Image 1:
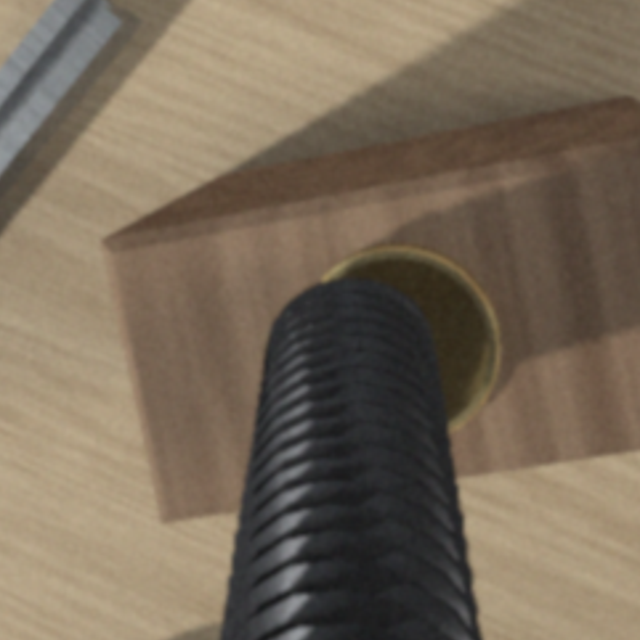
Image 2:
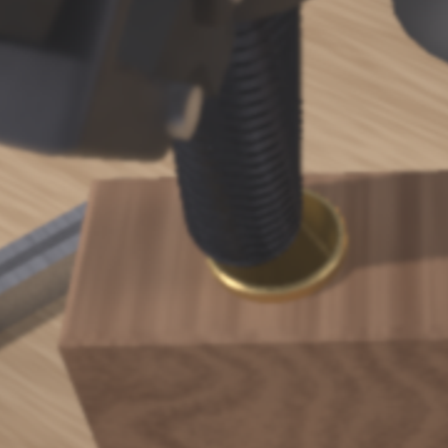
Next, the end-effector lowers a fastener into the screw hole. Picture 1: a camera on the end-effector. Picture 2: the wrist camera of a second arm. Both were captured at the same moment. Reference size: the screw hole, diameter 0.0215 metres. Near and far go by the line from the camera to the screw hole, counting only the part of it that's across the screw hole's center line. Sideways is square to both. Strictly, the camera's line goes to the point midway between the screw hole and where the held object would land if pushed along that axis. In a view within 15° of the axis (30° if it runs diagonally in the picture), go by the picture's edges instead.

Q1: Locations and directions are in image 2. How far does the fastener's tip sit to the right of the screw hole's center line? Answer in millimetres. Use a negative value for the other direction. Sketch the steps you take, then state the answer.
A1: Tip at [244, 217], screw hole at [275, 236]
Gap along the axis ≈ 3.4 mm
Pushed straight in, it lands at [246, 230]
Its miss has a component of 27.7 px to the left
Scale that way ≈ 5.95 px/mm
Offset = 27.7 / 5.95 = 4.7 mm
So: -4.7
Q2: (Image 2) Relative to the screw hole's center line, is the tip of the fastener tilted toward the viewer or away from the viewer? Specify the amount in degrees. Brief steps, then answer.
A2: Tip at [244, 217]
30 mm back along its center line: [235, 121]
If it were straight, that would be at [219, 86]
The difference has a component of 32.6 px toward the viewer
At about 4.63 px/mm, that's 32.6 / 4.63 = 7.0 mm
Its back end leans asin(7.0 / 30) = 13° that way, so its tip points away from the viewer
So: 13 degrees away
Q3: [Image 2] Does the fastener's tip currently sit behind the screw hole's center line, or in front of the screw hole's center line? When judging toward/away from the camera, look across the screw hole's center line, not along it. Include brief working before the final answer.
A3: Image 2: tip at [244, 217], screw hole at [275, 236]
Image 1: tip at [350, 351], screw hole at [398, 347]
Let g be the gap along the axis, d the offset away from image 2's camera, and s the offset to the right in image 2
s ≈ -4.6 mm
In image 2 it looks 4.0 mm out along the axis: 0.65 g + 0.76 d + 0.01 s = 4.0
In image 1 it looks 2.2 mm out along the axis: 0.3 g - 0.73 d - 0.62 s = 2.2
Solving: g = 3.5 mm, d = 2.3 mm
So: Behind
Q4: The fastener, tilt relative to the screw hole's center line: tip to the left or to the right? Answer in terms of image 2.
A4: Left
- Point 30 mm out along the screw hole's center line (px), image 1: [366, 445]
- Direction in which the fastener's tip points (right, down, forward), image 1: [-0.01, -0.25, 0.97]
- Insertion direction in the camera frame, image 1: [0.13, -0.05, 0.99]
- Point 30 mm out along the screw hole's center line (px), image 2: [255, 108]
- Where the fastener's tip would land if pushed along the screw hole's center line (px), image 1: [354, 343]
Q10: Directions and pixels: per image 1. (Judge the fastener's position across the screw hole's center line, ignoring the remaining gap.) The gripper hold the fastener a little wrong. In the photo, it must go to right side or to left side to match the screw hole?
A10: Right side
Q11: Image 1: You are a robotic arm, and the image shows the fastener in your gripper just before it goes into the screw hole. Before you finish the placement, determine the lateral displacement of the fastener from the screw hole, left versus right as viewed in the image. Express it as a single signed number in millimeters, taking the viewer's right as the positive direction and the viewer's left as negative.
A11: -5.0 mm
